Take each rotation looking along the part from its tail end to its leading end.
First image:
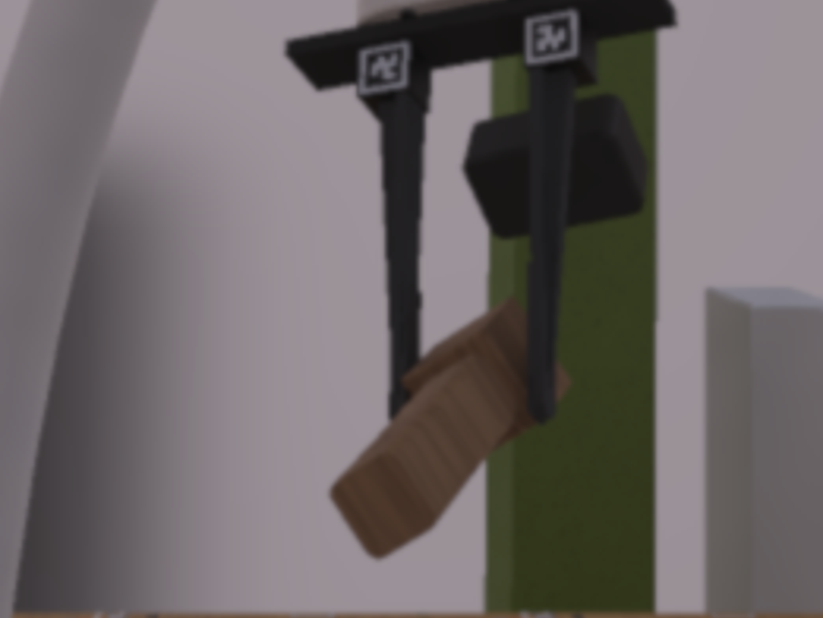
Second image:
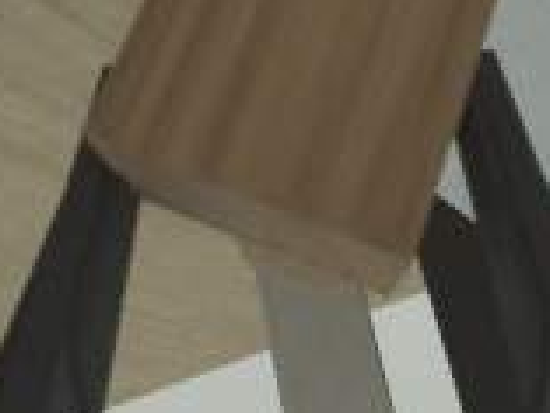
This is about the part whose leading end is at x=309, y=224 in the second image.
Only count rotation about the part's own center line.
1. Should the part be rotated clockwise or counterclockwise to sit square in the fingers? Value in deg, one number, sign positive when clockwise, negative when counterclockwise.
-23
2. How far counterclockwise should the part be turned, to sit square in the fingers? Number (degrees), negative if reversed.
23
